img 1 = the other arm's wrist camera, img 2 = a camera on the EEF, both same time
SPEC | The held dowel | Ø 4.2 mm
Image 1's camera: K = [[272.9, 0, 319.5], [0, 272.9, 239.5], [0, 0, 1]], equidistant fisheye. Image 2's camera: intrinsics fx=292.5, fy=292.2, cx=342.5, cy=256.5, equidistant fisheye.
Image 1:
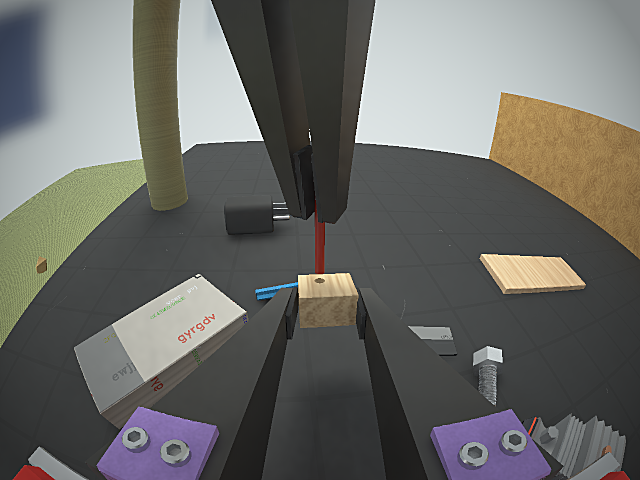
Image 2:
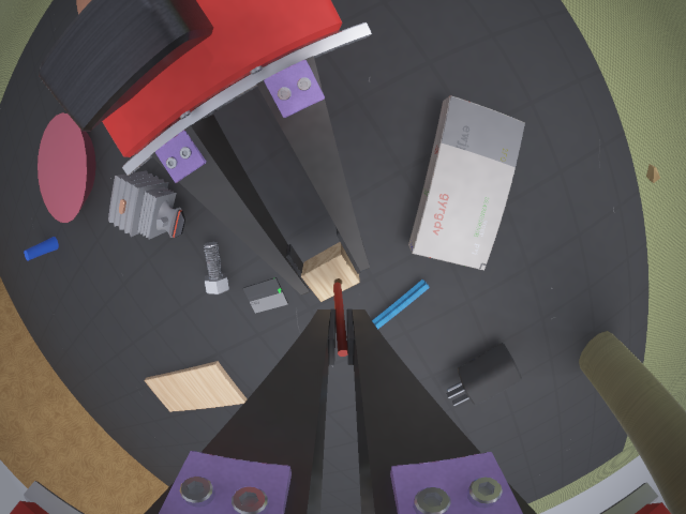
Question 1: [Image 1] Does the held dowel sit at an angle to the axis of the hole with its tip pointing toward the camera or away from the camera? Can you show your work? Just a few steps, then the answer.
Tip at [319, 272]
20 mm back along its center line: [319, 227]
If it were straight, that would be at [320, 229]
The difference has a component of 1.4 px away from the camera
At about 0.79 px/mm, that's 1.4 / 0.79 = 1.8 mm
Its rear end leans asin(1.8 / 20) = 5° that way, so its tip points toward the camera
=> toward
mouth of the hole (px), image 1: [319, 280]
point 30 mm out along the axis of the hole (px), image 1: [320, 216]
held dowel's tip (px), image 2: [337, 285]
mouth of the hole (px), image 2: [338, 282]
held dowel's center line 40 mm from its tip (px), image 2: [342, 344]
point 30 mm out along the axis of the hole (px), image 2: [338, 318]
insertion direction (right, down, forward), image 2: [-0.02, -0.46, 0.89]
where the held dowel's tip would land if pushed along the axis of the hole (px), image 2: [337, 280]
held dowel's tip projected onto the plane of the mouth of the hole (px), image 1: [319, 281]
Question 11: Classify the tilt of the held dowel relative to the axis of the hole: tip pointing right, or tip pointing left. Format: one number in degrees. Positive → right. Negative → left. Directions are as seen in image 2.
-3
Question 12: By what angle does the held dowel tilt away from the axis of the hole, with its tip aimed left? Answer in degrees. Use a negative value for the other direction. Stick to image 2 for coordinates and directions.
3
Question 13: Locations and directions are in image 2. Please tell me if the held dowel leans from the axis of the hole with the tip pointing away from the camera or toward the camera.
toward
